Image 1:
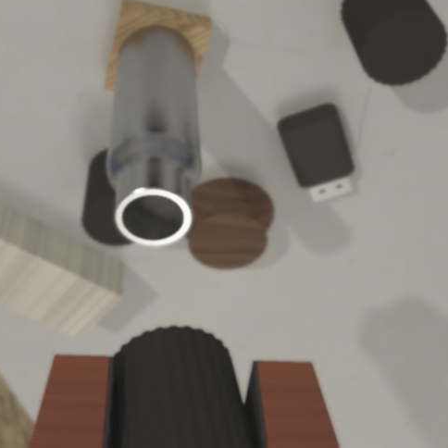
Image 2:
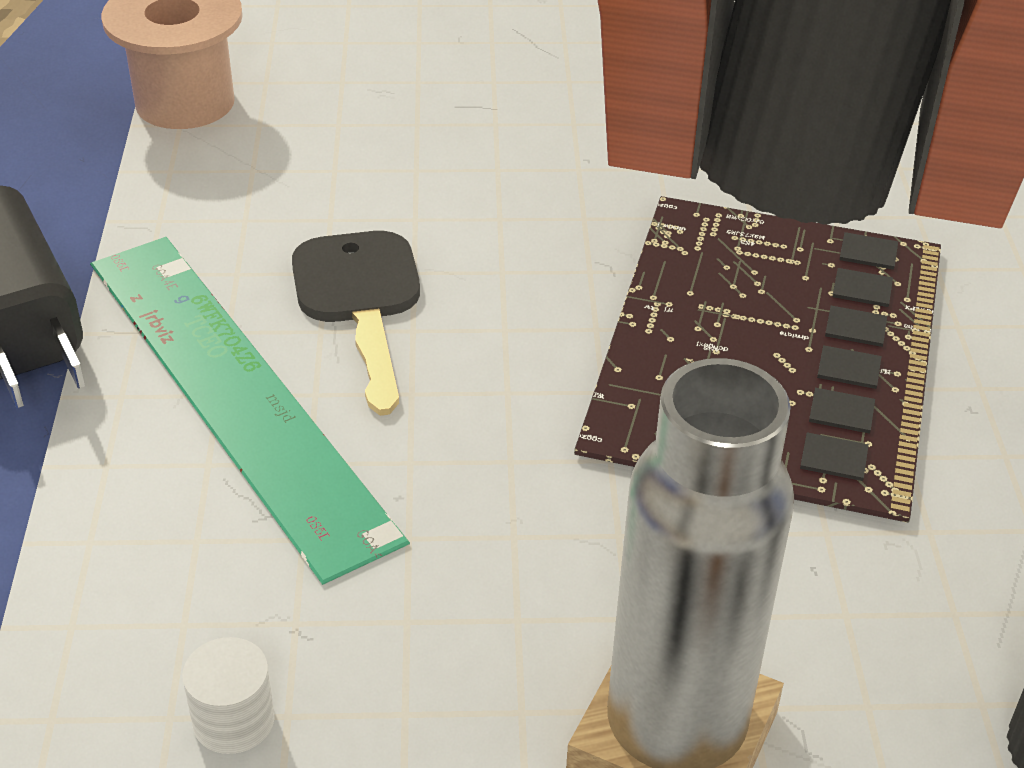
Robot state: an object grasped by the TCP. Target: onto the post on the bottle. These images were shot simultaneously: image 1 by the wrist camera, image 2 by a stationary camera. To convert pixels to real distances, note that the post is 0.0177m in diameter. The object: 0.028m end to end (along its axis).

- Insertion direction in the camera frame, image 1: [0.02, -0.65, 0.76]
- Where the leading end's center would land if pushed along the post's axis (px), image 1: [169, 224]

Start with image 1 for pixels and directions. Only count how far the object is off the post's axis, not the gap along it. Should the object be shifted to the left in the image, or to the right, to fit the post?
It should be shifted to the left.
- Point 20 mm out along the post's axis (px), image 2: [742, 286]
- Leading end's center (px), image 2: [791, 171]

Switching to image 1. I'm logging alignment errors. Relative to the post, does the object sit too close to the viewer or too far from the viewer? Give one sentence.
It sits too far from the viewer.

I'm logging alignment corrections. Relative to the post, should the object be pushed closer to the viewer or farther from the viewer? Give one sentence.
It should be pushed closer to the viewer.
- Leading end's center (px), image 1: [170, 370]

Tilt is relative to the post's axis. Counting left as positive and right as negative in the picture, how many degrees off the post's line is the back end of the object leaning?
-7°

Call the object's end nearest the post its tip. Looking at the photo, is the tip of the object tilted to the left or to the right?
To the left.
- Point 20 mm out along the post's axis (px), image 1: [151, 283]
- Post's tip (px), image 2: [725, 399]
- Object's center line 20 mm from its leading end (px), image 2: [839, 15]

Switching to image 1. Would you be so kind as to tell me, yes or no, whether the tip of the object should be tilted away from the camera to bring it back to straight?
No
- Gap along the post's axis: 39.9 mm
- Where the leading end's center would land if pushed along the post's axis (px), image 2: [750, 413]
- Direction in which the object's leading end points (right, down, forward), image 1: [-0.09, -0.55, 0.83]
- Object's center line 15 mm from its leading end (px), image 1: [181, 439]
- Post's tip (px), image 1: [153, 218]

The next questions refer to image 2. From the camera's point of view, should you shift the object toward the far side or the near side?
The far side

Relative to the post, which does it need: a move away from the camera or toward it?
away
